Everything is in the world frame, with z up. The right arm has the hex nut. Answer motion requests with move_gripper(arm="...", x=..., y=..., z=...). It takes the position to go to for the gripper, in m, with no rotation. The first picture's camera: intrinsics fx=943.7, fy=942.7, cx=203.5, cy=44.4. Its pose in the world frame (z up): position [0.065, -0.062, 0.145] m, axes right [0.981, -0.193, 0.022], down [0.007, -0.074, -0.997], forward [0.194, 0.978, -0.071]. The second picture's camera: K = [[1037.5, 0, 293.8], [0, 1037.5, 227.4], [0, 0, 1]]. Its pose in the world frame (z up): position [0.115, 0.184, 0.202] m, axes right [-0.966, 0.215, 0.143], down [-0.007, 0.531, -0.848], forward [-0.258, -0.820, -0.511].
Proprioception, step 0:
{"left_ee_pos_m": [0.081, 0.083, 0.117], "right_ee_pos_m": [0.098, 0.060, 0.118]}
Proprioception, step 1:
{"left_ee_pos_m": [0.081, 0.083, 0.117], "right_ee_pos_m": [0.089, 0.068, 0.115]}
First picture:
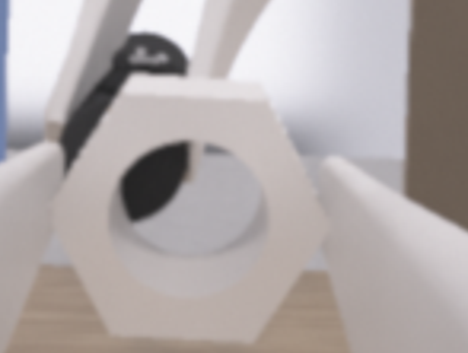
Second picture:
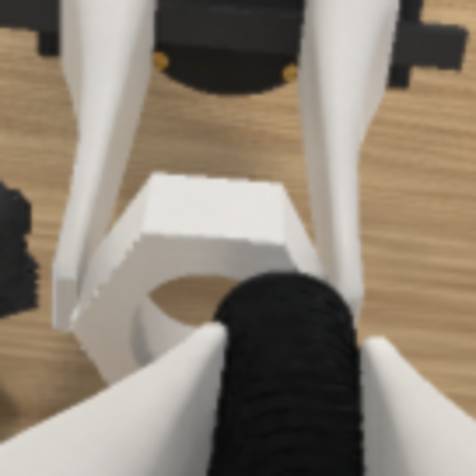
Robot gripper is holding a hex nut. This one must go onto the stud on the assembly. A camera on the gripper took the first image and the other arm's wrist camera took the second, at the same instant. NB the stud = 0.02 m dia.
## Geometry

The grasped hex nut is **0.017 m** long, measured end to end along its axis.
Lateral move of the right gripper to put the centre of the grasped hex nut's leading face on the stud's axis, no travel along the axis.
move_gripper(arm="right", x=0.079, y=0.070, z=0.118)
